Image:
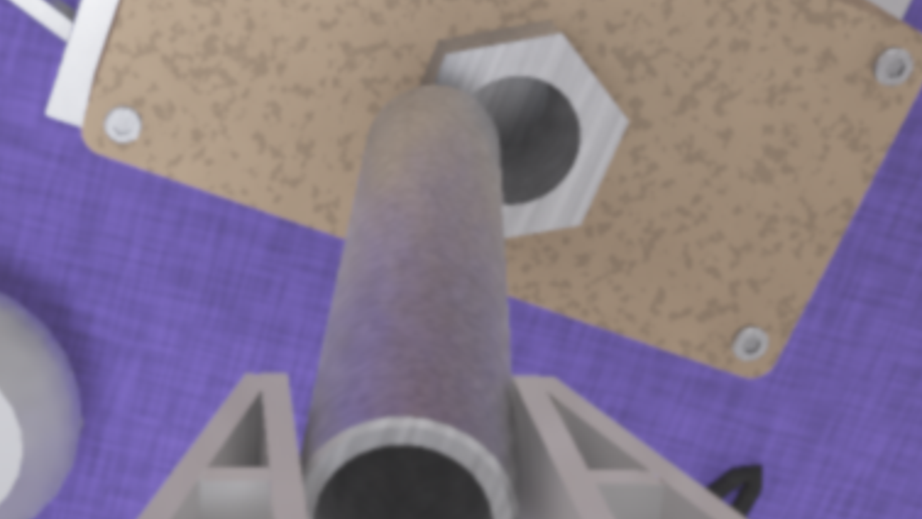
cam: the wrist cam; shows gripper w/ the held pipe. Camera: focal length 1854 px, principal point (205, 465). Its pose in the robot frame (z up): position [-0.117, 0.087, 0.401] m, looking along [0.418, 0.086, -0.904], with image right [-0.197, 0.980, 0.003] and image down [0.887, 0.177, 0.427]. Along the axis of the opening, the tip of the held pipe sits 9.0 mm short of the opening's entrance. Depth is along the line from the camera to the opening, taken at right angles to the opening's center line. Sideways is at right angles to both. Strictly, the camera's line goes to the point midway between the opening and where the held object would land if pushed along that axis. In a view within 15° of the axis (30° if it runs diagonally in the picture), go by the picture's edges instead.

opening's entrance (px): (514, 141)
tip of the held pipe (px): (432, 151)
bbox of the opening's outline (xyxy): [448, 75, 580, 205]
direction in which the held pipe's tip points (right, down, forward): [0.13, -0.40, 0.91]
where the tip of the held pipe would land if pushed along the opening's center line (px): (424, 133)

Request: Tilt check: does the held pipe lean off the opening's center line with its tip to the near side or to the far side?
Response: far side

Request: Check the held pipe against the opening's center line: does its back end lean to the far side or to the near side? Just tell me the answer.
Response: near side

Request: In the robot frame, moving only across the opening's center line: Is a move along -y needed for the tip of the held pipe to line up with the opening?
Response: no

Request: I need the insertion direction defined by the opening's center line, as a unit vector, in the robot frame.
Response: [0.00, 0.00, -1.00]

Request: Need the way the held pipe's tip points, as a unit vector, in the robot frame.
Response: [0.00, 0.13, -0.99]

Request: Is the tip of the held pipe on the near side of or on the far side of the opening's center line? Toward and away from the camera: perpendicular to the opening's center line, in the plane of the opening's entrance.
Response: near side

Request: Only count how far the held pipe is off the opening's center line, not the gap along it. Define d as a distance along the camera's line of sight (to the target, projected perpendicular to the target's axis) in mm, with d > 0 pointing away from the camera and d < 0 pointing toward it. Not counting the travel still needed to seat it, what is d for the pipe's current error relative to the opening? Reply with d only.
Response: -6.9

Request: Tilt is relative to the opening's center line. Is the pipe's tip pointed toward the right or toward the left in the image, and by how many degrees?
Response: Toward the right, 6°

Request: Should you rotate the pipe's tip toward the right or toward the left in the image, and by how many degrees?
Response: Toward the left, 6°
